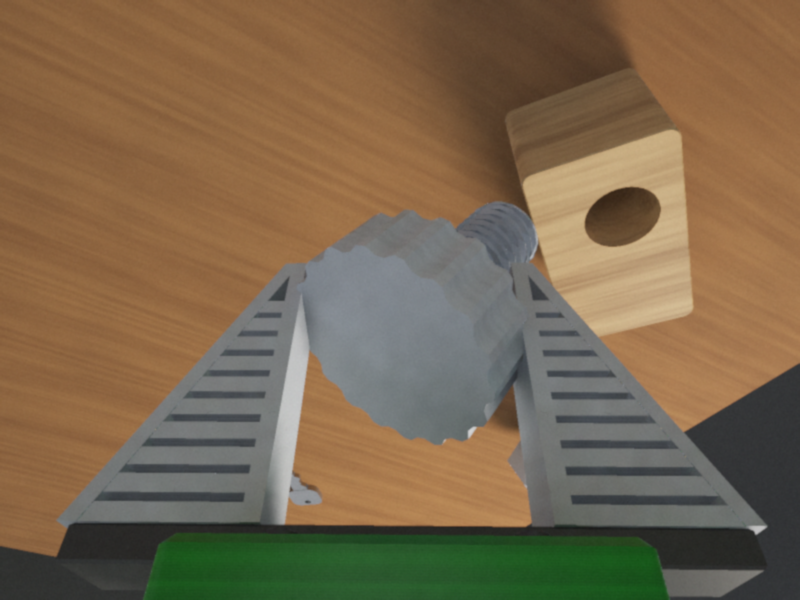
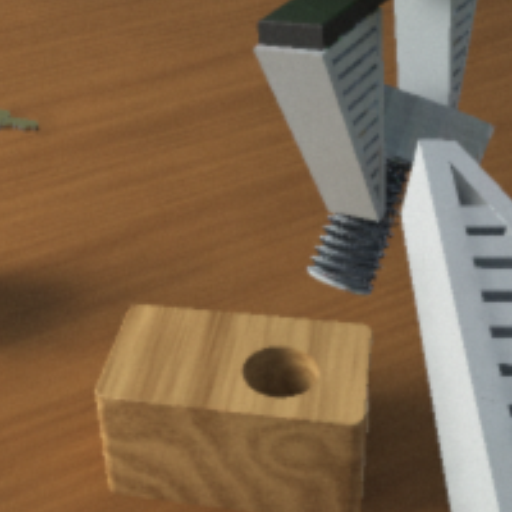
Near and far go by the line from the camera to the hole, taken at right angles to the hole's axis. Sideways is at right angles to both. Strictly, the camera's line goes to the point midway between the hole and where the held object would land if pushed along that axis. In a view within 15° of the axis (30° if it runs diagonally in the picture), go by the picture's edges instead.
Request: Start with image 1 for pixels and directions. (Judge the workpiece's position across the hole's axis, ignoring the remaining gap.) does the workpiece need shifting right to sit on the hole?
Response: yes

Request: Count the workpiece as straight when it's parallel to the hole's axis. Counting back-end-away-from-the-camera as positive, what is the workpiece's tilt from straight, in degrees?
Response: -21 degrees

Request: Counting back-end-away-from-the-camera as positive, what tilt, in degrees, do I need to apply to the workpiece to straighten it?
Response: 21 degrees

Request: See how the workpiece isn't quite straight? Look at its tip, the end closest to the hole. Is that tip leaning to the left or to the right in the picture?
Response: Right

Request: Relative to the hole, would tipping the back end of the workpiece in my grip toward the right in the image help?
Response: Yes
